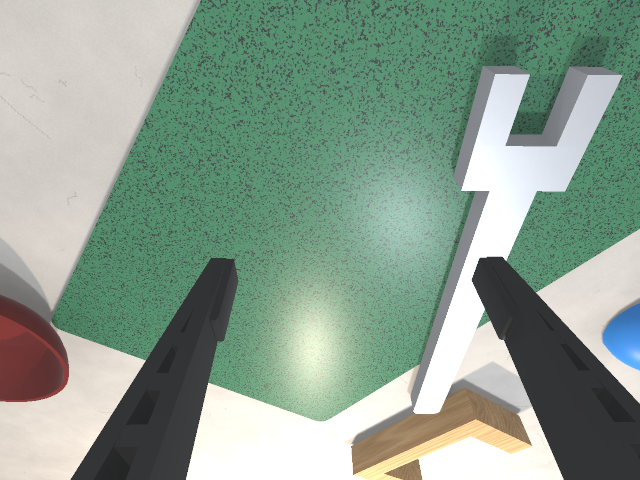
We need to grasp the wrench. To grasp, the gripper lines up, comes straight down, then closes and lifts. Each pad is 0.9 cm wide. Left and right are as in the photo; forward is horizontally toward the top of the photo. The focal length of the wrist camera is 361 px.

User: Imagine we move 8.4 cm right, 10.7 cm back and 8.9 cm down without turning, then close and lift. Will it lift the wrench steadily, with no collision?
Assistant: Yes.

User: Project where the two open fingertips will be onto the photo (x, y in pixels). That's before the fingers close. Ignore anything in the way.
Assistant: [412, 295] and [513, 295]

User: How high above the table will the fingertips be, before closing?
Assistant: 0.7 cm

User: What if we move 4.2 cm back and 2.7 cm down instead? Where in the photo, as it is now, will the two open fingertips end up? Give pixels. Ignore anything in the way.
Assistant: [263, 299] and [424, 298]

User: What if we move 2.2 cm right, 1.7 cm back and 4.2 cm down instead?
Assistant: [315, 229] and [481, 228]

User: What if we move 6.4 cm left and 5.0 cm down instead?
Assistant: [93, 180] and [264, 179]

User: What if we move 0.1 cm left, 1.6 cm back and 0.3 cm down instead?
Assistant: [243, 299] and [456, 298]

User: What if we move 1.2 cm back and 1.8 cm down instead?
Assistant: [249, 260] and [445, 259]

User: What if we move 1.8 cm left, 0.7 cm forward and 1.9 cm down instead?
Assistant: [184, 210] and [400, 209]

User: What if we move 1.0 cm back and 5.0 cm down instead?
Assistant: [262, 203] and [425, 202]

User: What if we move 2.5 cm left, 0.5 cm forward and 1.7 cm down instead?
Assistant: [161, 219] and [377, 218]
